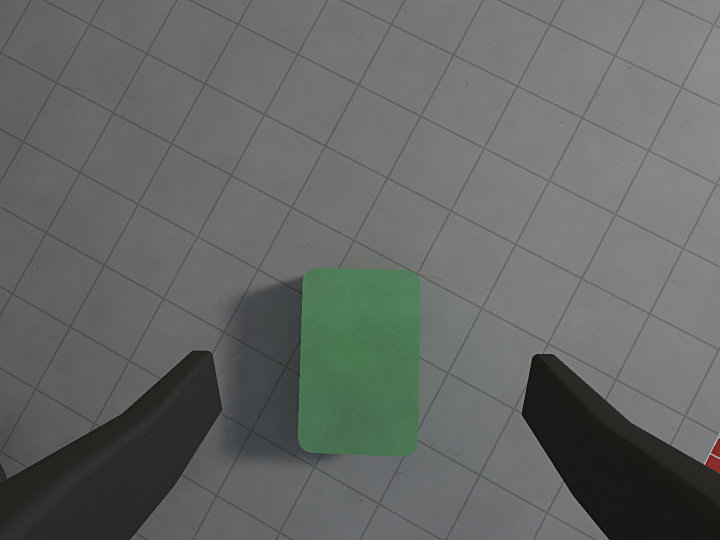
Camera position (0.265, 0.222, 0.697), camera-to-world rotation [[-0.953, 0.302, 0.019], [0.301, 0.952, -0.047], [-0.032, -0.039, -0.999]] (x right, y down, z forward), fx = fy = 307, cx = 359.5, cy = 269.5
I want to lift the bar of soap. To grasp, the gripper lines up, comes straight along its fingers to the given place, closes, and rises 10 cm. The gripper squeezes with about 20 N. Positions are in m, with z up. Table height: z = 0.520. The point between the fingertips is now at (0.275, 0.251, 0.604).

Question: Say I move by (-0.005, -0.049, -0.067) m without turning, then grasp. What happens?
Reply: A finger catches its edge, and pushes it aside.
